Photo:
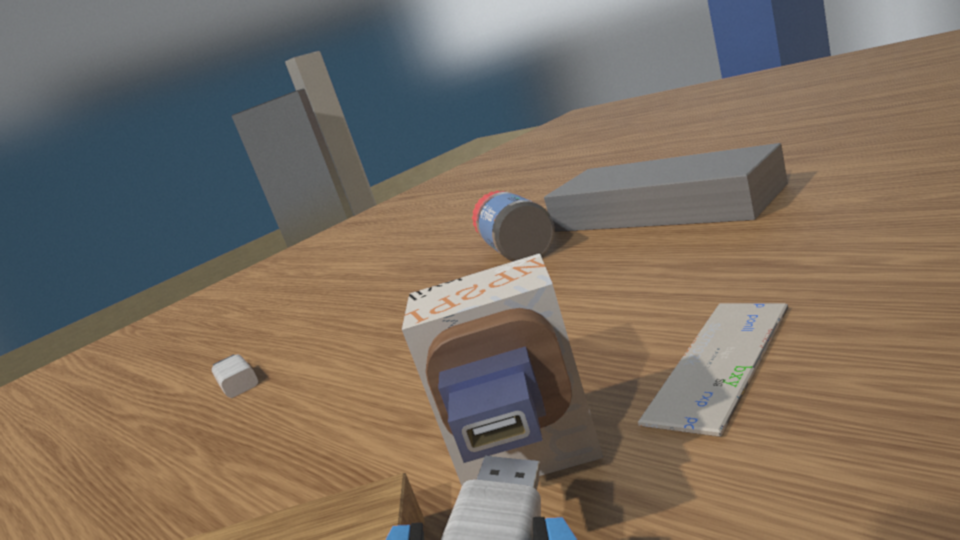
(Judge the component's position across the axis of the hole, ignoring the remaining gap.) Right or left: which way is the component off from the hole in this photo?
It's off to the right.

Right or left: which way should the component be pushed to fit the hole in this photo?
It should be pushed to the left.

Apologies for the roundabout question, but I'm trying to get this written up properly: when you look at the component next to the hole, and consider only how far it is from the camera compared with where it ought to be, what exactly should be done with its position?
Move it closer to the camera

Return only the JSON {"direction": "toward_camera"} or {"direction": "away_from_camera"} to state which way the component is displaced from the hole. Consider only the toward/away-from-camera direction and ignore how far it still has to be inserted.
{"direction": "away_from_camera"}

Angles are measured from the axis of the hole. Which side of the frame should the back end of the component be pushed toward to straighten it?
Right

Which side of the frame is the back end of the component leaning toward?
Left

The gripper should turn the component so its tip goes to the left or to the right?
So the tip goes to the left.

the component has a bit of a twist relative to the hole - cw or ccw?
cw
